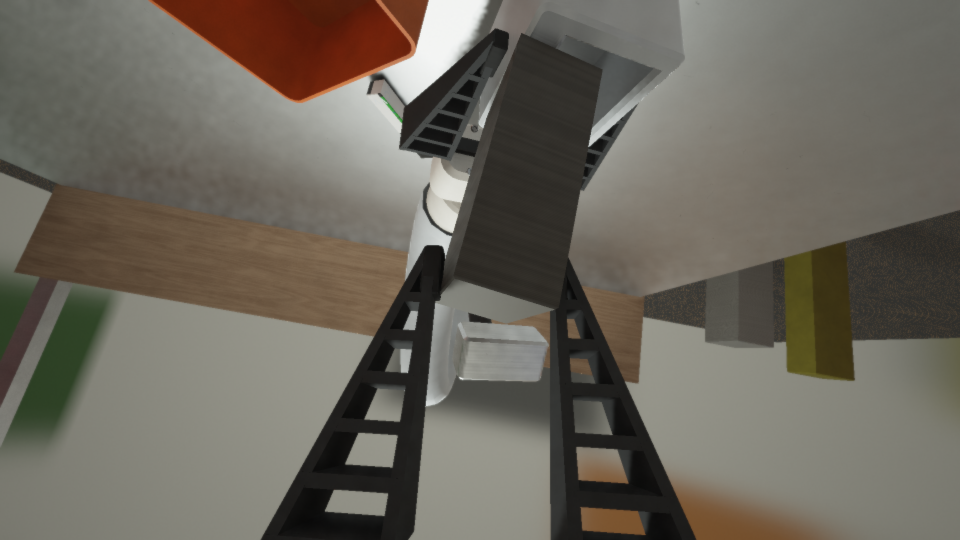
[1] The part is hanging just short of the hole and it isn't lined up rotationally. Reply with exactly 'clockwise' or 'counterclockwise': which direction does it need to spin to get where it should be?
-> clockwise
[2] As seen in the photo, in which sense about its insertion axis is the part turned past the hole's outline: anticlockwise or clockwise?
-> anticlockwise
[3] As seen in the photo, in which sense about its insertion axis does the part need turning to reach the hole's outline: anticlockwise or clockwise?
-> clockwise
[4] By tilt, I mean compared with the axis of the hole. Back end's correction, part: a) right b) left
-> a
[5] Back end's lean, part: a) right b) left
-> b
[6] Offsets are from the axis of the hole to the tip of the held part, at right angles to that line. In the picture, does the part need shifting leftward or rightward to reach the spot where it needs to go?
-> It needs shifting rightward.
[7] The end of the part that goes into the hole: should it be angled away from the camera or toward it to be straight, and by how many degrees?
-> Toward the camera, 5°
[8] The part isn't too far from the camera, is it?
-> No, it isn't.
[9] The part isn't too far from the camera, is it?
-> No, it isn't.
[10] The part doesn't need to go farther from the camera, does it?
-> Yes, it does.
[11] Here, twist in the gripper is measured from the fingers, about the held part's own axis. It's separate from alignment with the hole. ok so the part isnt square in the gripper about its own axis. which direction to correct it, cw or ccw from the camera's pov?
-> ccw
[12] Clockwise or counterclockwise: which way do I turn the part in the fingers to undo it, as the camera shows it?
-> counterclockwise
